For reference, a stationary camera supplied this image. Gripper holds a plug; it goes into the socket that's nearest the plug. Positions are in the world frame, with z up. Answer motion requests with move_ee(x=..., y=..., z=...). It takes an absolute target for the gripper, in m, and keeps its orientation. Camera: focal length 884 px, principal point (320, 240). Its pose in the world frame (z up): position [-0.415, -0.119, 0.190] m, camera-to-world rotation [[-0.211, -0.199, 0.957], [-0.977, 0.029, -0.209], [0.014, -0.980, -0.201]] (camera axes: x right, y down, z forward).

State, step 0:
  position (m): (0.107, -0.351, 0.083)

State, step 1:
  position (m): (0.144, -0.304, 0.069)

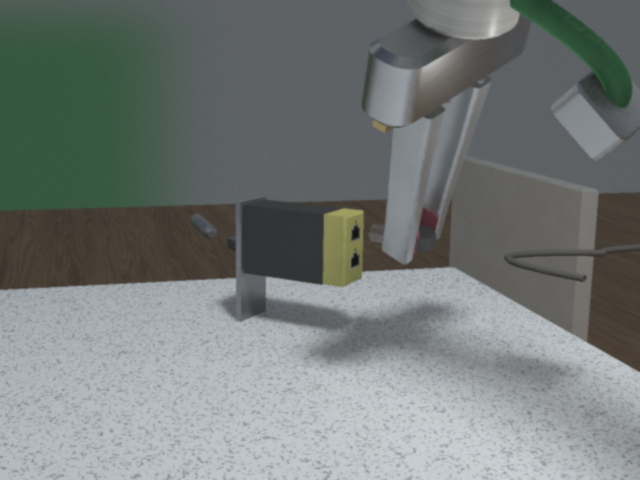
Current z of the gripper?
0.069
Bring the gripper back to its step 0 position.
move_ee(x=0.107, y=-0.351, z=0.083)
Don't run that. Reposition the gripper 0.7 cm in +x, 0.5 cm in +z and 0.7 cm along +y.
move_ee(x=0.151, y=-0.297, z=0.074)
